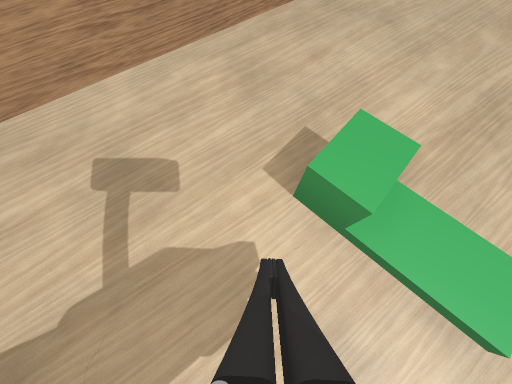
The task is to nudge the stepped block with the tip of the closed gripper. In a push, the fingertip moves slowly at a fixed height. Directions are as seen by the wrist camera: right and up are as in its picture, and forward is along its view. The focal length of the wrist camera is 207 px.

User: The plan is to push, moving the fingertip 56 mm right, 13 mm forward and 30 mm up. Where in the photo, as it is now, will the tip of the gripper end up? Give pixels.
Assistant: (357, 213)

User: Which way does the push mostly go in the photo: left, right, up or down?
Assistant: right

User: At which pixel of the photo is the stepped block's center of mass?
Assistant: (380, 204)

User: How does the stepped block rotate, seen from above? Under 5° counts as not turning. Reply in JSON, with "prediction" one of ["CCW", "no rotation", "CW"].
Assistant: {"prediction": "no rotation"}

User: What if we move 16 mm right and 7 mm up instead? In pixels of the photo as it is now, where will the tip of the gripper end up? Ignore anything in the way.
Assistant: (298, 255)

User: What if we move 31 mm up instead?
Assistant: (271, 215)
